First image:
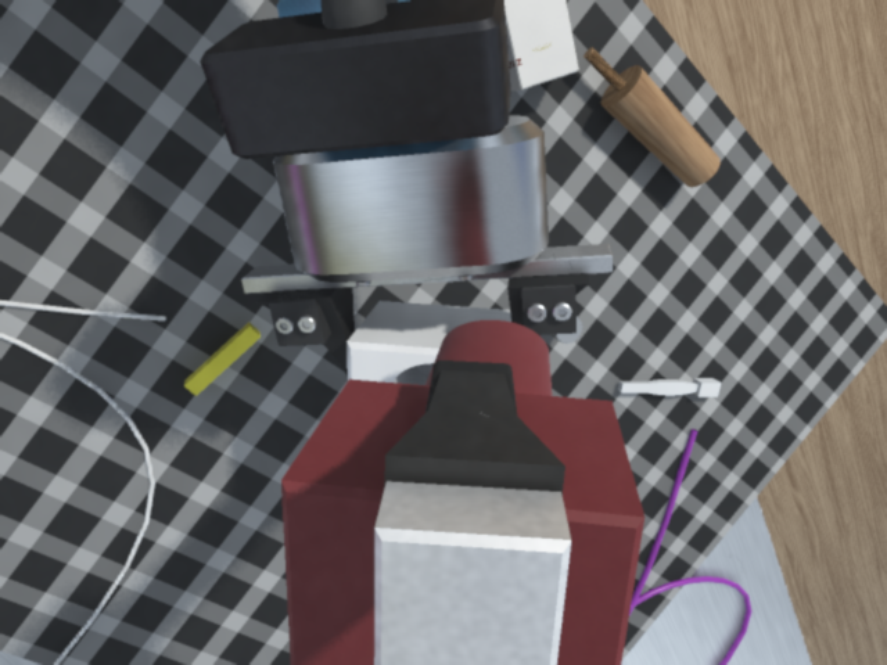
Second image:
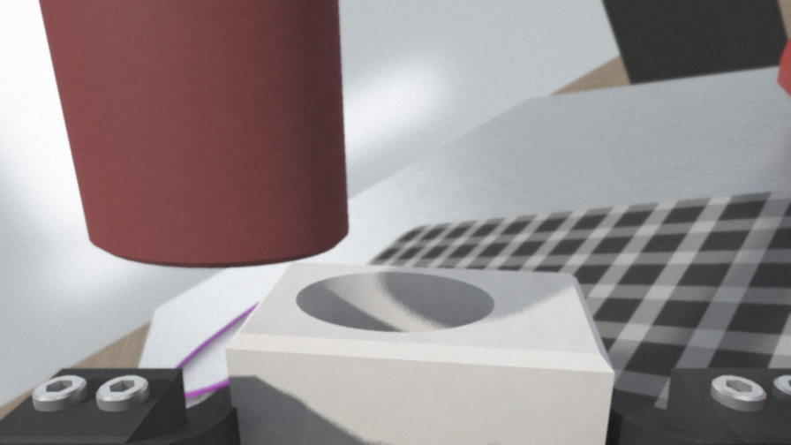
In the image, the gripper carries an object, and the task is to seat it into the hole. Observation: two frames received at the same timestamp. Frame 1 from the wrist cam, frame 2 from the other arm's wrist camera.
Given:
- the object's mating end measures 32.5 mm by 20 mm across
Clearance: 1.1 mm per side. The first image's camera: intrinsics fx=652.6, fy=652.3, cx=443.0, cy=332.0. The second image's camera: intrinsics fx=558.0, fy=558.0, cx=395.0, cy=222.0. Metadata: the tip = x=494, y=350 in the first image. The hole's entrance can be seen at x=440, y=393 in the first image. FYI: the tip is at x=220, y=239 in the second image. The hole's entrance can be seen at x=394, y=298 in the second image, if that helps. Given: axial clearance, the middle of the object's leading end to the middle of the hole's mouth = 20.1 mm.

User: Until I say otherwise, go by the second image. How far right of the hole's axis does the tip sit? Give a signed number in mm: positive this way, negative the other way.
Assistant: -24

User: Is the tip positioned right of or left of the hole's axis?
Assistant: Left

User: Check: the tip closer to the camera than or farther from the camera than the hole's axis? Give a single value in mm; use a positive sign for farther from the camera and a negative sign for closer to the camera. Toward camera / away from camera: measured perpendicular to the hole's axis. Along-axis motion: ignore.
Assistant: -19

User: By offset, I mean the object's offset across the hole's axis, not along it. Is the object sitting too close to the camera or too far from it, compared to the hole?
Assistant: Too close

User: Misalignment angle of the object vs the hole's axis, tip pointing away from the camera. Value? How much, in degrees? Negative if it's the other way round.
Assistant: 0.0
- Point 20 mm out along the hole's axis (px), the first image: x=432, y=418
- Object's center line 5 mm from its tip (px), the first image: x=493, y=356
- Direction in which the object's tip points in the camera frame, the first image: [0.13, -0.32, 0.94]
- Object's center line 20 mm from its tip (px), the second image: x=199, y=74
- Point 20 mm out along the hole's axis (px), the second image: x=392, y=188
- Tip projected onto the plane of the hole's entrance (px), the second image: x=238, y=376
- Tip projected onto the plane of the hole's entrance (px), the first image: x=497, y=329
